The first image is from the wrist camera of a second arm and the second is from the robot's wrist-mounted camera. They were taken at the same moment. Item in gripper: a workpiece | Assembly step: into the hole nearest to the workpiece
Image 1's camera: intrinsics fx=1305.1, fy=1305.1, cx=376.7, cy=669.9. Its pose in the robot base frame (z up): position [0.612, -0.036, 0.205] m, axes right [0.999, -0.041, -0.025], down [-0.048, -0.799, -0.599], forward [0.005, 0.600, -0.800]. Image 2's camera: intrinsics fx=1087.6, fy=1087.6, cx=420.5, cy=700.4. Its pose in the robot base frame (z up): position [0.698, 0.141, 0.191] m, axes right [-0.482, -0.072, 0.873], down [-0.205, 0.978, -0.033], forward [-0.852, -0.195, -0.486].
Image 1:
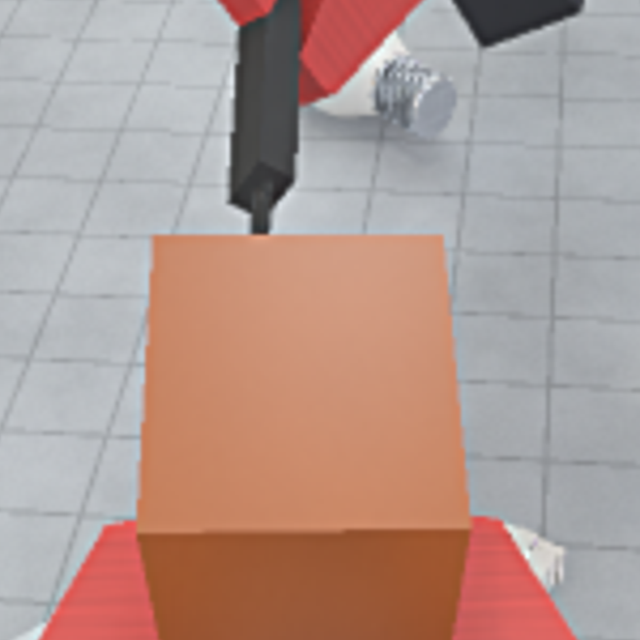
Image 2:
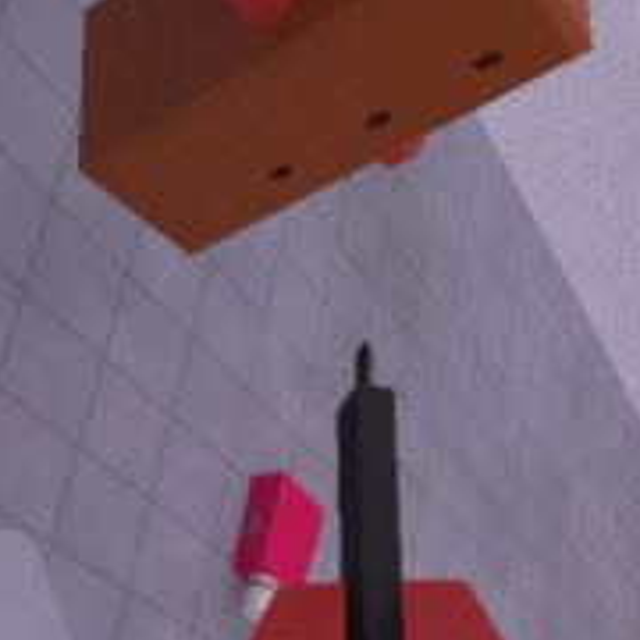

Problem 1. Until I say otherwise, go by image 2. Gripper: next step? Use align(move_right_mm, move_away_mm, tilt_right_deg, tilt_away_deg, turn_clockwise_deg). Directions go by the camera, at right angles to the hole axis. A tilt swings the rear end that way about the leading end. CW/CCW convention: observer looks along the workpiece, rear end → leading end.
align(2.7, -2.4, 0, 2, 33)
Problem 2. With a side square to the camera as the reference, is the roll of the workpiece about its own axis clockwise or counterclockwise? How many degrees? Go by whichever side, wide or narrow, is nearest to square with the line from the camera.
Unclear from this view: probably between 46° clockwise and 9° clockwise. A closer look or another angle would help.
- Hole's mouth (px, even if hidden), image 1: (263, 446)
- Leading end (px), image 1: (259, 239)
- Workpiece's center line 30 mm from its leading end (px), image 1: (268, 44)
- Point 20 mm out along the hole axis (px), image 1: (263, 279)
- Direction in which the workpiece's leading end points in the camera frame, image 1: [0.01, 0.88, -0.47]
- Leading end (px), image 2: (363, 349)
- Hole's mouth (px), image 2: (377, 121)
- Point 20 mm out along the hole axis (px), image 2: (383, 265)
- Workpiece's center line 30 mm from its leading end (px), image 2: (371, 590)
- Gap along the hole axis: 29 mm
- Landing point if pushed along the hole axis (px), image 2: (355, 137)
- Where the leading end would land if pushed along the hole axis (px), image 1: (259, 471)
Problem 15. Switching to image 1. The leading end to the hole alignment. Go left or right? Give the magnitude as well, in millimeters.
0 mm
